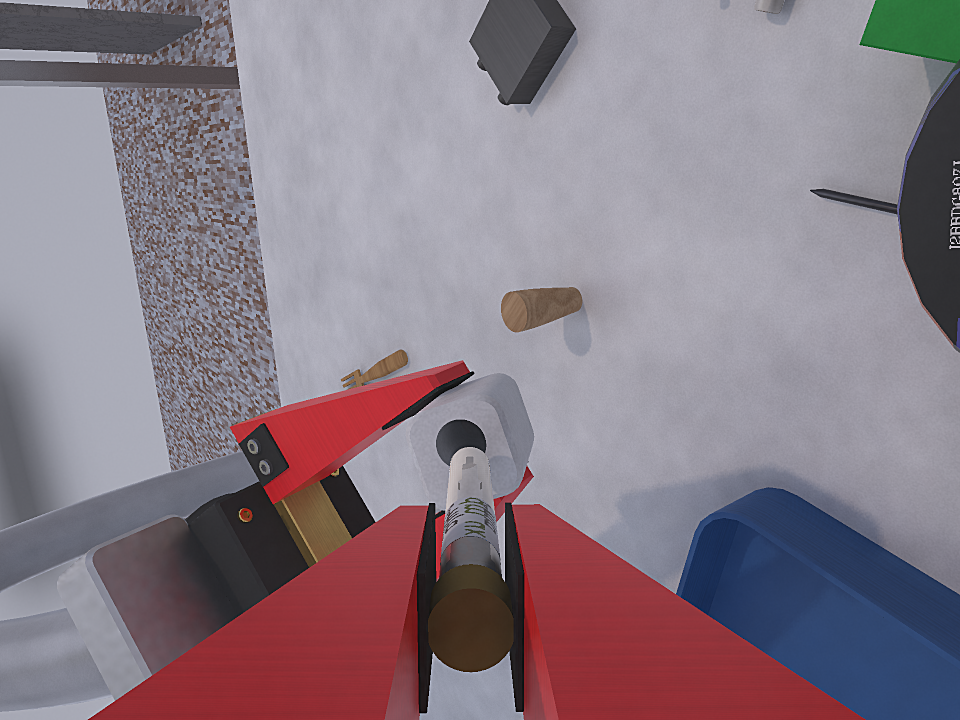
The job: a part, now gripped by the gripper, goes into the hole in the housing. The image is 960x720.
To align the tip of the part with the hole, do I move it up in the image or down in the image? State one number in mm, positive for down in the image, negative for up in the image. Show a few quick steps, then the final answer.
Tip at (469, 465), hole at (461, 444)
Gap along the axis ≈ 4.9 mm
Pushed straight in, it lands at (472, 460)
Its miss has a component of 15.4 px down in the image
Scale that way ≈ 4.03 px/mm
Offset = 15.4 / 4.03 = 3.8 mm
=> -3.8
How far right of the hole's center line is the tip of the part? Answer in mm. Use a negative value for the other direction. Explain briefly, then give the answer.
Tip at (469, 465), hole at (461, 444)
Gap along the axis ≈ 4.9 mm
Pushed straight in, it lands at (472, 460)
Its miss has a component of 11.9 px right
Scale that way ≈ 4.07 px/mm
Offset = 11.9 / 4.07 = 2.9 mm
=> 2.9
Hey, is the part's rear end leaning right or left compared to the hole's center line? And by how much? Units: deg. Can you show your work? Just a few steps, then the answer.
Tip at (469, 465)
50 mm back along its center line: (470, 544)
If it were straight, that would be at (423, 540)
The difference has a component of 45.9 px right
At about 5.89 px/mm, that's 45.9 / 5.89 = 7.8 mm
Its rear end leans asin(7.8 / 50) = 9° that way, so its tip points left
=> 9° right
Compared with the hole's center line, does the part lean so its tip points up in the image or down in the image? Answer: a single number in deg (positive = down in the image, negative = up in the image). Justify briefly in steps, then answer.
Tip at (469, 465)
50 mm back along its center line: (470, 544)
If it were straight, that would be at (423, 540)
The difference has a component of 3.3 px down in the image
At about 5.78 px/mm, that's 3.3 / 5.78 = 0.6 mm
Its rear end leans asin(0.6 / 50) = 1° that way, so its tip points up in the image
=> -1
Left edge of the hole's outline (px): (435, 443)
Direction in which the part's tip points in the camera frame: [-0.02, -0.12, 0.99]
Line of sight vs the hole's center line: 16°
